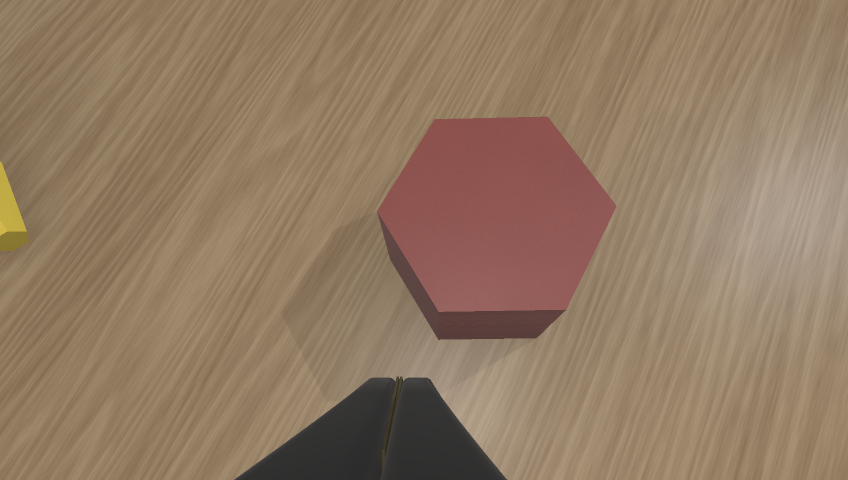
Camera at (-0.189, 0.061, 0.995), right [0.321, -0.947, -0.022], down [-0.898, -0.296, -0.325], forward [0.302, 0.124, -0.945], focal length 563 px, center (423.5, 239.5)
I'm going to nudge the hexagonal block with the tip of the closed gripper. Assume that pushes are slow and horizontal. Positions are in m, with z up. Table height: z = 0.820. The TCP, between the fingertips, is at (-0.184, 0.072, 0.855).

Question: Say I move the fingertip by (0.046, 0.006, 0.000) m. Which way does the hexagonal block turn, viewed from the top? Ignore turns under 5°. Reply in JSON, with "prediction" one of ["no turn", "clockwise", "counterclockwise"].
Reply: {"prediction": "clockwise"}
